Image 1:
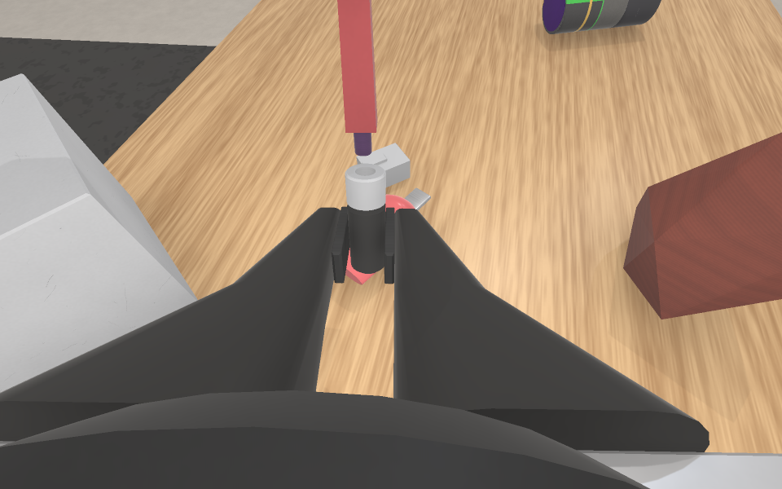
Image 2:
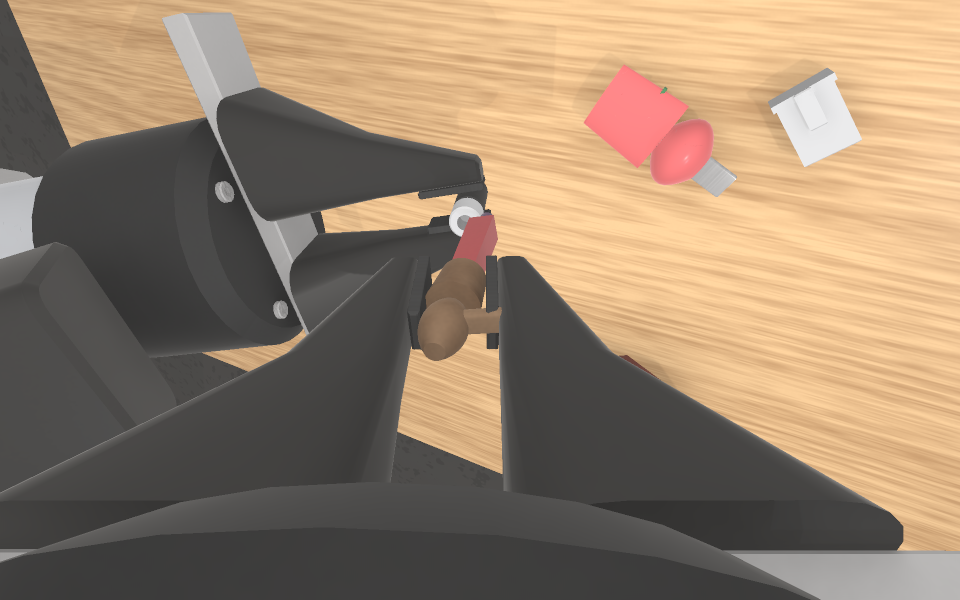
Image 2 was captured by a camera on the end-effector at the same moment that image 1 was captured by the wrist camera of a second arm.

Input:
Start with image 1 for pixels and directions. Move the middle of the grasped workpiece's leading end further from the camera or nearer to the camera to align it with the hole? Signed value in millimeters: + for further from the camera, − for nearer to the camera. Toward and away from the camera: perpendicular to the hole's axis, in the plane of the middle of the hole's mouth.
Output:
-5.7

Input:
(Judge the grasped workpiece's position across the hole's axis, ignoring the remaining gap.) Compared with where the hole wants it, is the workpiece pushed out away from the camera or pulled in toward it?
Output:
Pushed out

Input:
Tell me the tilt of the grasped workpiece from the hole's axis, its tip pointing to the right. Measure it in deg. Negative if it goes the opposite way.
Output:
1

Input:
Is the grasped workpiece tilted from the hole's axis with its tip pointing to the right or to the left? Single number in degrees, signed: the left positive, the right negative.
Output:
-1

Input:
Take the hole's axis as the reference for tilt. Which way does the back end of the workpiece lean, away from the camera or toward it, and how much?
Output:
Toward the camera, 5 degrees.

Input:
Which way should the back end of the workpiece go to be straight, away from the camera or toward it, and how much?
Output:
Away from the camera, 5 degrees.
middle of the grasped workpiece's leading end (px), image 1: (363, 152)
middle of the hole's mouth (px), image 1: (365, 171)
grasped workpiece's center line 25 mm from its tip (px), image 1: (355, 11)
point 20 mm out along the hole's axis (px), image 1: (361, 59)
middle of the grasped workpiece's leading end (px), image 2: (487, 219)
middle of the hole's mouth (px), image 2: (465, 222)
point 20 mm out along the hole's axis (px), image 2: (454, 260)
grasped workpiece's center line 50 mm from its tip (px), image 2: (436, 347)
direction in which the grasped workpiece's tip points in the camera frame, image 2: [0.17, -0.52, 0.84]
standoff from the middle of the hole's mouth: 1.5 mm
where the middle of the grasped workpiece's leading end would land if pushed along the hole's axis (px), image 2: (487, 216)
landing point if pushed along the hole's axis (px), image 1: (363, 159)
